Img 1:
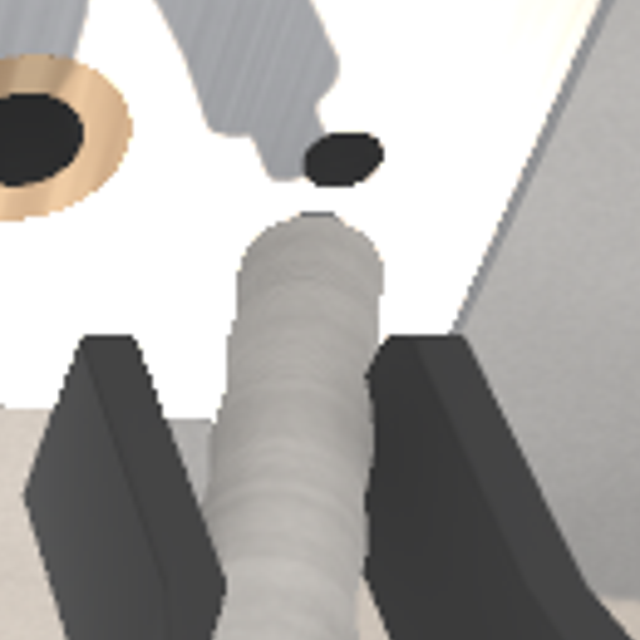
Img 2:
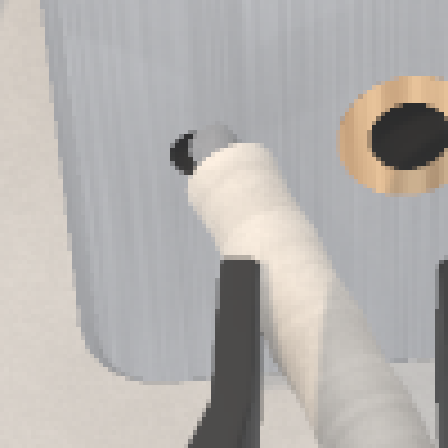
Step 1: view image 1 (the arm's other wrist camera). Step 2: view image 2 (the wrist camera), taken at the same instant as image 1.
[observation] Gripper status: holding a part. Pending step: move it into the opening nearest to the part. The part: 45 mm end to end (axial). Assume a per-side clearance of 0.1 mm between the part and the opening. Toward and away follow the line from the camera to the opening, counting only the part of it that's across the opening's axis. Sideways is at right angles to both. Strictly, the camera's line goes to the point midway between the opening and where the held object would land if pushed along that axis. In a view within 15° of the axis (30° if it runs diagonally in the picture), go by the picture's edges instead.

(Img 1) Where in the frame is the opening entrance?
(343, 159)
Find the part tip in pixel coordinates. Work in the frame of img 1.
(315, 237)
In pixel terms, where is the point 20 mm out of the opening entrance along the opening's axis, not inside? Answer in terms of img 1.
(421, 398)
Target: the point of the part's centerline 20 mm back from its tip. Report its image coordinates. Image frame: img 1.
(294, 416)
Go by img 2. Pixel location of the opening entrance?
(196, 153)
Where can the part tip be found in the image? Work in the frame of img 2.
(210, 141)
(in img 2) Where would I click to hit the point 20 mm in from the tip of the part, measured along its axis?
(304, 312)
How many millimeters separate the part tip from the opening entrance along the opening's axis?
3.1 mm
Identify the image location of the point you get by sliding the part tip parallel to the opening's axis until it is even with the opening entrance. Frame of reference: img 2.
(208, 119)
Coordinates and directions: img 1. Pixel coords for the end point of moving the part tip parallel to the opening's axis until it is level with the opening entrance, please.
(304, 203)
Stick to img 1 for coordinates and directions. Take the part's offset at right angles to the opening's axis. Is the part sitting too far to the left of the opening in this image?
Yes
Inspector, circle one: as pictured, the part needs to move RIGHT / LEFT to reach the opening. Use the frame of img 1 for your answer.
Right
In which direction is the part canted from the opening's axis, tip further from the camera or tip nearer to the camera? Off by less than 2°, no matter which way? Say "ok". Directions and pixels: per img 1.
Further
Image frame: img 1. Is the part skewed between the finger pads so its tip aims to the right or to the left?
Right
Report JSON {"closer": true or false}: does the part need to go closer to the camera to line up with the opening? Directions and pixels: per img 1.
{"closer": true}
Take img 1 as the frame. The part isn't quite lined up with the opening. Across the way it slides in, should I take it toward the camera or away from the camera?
toward
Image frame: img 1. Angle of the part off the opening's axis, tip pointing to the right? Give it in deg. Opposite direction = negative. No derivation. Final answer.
9.8
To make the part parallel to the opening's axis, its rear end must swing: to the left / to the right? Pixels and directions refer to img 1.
Right
